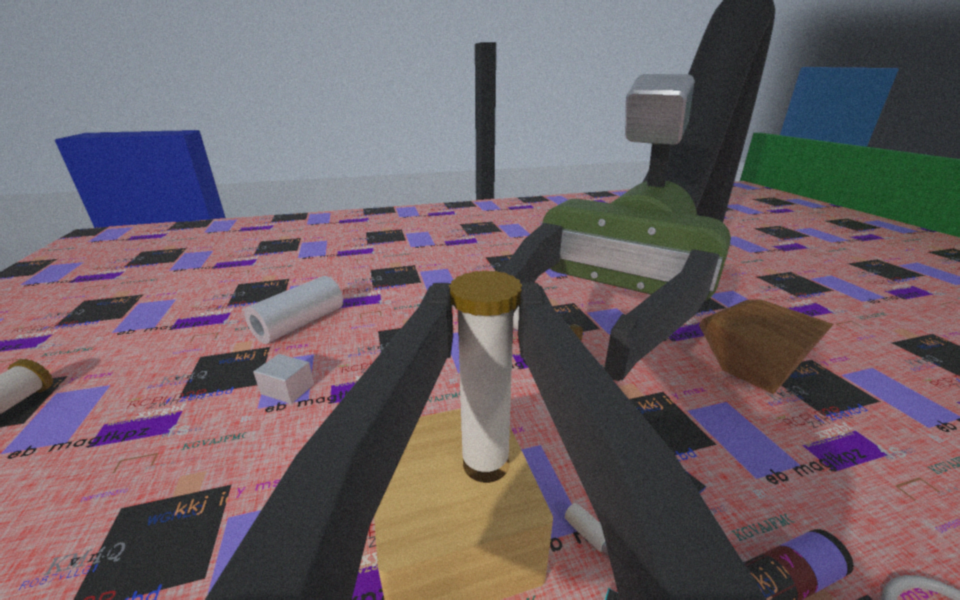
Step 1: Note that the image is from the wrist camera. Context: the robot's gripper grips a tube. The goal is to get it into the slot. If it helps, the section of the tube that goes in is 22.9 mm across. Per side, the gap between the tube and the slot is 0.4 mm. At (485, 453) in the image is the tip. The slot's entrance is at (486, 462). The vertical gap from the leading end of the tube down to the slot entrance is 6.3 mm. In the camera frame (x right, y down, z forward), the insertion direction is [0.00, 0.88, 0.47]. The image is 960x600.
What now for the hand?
It's lined up and straight, so slide it straight in.
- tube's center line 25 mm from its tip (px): (485, 416)
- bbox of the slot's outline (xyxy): [462, 444, 509, 482]
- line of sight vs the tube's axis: 42 degrees
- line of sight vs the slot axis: 41 degrees
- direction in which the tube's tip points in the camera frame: [0.00, 0.88, 0.47]
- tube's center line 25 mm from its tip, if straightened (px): (485, 416)
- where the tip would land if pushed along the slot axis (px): (485, 462)
